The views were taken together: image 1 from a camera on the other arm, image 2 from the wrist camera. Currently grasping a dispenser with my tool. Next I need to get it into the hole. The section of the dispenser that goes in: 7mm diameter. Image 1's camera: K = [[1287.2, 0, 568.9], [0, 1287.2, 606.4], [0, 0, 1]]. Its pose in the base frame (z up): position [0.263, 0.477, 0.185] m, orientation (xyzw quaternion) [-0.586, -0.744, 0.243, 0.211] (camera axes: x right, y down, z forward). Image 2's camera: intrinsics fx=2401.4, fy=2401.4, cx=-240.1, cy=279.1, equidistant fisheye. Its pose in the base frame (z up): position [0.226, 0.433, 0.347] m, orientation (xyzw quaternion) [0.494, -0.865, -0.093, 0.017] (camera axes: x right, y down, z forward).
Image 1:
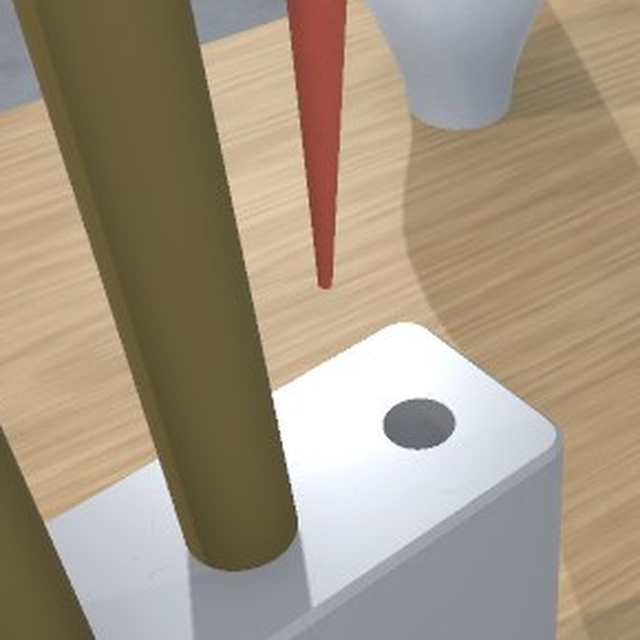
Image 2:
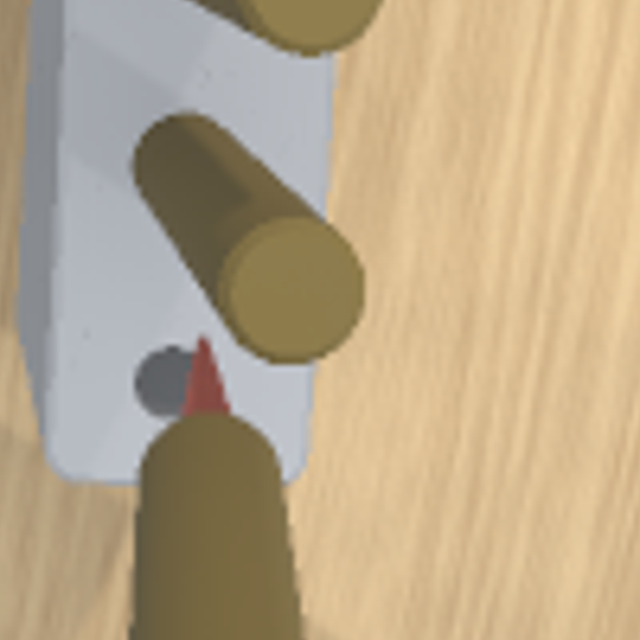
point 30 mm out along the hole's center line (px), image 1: (400, 208)
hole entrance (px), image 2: (171, 383)
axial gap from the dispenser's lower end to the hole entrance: 0.0260 m
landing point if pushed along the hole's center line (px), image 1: (352, 466)
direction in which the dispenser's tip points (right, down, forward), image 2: [0.17, -0.21, 0.96]
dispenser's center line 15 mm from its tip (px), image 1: (321, 155)
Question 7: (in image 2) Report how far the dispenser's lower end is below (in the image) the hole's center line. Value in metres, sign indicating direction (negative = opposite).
-0.0102
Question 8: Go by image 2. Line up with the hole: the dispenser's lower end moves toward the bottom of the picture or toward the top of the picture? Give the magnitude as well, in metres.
0.0102 m down
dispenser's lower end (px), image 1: (325, 284)
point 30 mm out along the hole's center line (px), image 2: (201, 447)
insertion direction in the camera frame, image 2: [0.06, -0.18, 0.98]
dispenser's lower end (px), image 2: (203, 343)
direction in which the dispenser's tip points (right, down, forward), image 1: [-0.13, 0.57, 0.81]
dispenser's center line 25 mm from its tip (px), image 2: (206, 406)
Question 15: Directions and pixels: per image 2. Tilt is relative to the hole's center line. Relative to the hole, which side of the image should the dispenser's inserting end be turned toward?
Left
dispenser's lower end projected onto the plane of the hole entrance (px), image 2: (176, 296)
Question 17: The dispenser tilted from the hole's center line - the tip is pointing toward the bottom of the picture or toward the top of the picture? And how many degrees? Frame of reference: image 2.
2° up
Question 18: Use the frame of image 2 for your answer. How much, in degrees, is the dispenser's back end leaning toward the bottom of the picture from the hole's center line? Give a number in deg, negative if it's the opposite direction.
2
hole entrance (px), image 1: (419, 423)
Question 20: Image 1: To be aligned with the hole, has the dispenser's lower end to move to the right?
yes
